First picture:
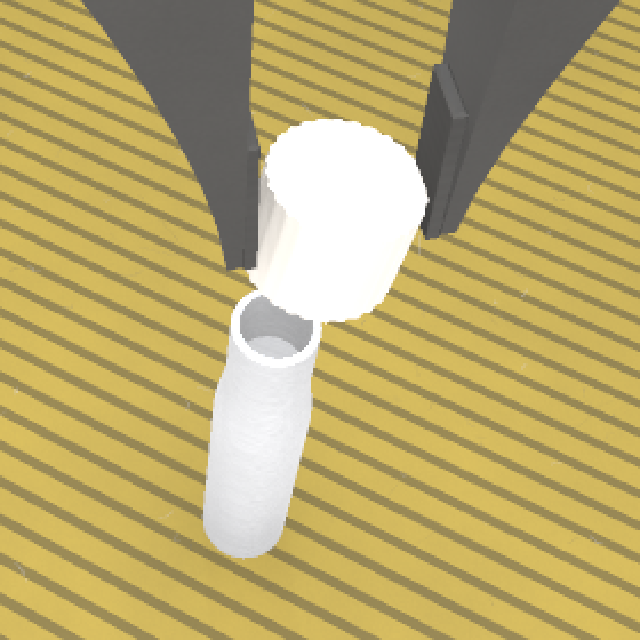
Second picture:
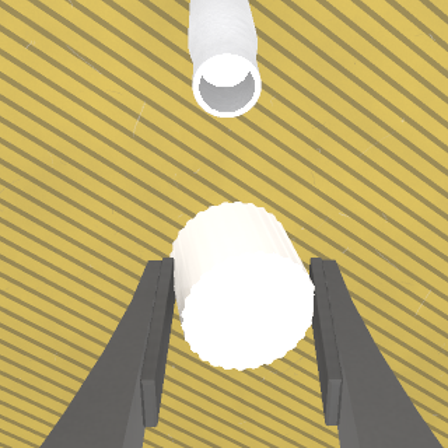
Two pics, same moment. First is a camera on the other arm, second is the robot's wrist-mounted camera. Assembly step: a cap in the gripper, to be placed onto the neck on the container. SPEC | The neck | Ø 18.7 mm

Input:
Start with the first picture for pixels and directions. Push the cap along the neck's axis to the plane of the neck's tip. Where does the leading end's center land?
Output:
(287, 400)

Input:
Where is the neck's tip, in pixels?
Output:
(276, 325)

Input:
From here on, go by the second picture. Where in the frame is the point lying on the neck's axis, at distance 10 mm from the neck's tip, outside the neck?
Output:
(228, 101)

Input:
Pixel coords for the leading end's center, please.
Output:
(230, 255)

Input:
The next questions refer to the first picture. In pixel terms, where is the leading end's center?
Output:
(316, 258)

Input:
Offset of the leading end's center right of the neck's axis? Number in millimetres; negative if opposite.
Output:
4.9

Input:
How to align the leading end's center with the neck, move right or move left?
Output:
Left

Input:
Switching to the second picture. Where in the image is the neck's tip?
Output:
(227, 87)

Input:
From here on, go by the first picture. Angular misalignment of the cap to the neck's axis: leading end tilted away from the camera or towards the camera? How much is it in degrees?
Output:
Towards, 7°

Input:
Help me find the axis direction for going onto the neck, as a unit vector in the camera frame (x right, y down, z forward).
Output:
[-0.04, 0.57, 0.82]

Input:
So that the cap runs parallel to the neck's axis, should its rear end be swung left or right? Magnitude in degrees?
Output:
Left, 6°

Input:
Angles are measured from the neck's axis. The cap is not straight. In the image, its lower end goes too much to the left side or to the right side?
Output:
left

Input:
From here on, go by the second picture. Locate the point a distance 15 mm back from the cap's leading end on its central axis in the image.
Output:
(245, 297)

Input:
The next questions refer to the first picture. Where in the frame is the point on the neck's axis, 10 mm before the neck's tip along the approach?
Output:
(280, 300)

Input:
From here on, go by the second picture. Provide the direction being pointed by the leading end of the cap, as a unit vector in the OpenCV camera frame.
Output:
[-0.23, -0.31, 0.92]

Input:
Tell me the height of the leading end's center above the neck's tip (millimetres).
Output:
52.3 mm

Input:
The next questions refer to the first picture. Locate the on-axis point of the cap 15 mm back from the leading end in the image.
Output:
(339, 199)

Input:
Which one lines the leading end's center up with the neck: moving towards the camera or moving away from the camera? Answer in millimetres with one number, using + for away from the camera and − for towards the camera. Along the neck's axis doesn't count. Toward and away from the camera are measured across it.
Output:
16.2

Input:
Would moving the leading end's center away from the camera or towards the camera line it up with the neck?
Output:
Away

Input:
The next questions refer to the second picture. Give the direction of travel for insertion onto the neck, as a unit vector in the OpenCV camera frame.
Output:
[-0.08, -0.39, 0.92]

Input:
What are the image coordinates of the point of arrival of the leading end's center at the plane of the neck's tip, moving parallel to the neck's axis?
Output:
(222, 142)

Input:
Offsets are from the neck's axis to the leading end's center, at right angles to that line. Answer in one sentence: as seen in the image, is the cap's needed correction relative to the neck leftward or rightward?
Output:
Its needed correction is rightward.

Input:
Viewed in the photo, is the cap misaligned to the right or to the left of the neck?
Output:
Left
